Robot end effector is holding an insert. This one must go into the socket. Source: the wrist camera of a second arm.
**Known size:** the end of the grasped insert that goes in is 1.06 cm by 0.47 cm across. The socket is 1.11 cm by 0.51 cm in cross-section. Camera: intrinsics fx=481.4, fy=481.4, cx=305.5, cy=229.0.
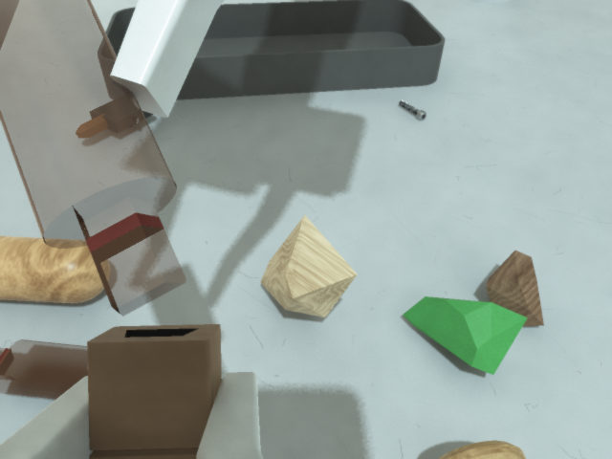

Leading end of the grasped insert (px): (147, 297)
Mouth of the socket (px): (158, 332)
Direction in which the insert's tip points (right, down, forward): [0.46, 0.85, -0.27]
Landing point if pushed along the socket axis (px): (147, 340)
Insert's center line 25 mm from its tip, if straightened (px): (143, 115)

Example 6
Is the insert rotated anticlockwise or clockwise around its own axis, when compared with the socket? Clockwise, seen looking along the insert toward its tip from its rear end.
Clockwise

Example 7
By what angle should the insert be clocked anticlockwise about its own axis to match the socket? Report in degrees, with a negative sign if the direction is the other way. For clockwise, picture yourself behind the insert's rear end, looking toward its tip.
5

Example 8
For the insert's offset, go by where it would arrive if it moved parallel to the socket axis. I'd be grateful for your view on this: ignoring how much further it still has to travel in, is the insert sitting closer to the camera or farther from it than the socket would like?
closer

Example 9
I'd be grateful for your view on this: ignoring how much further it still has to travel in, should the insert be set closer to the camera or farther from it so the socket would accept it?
farther

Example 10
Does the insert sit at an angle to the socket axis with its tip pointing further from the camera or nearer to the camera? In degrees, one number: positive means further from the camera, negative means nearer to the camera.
-25

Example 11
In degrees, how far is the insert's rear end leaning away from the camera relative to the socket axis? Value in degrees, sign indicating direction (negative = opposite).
25

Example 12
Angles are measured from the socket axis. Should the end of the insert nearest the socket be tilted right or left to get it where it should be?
left

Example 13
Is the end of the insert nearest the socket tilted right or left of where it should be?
right
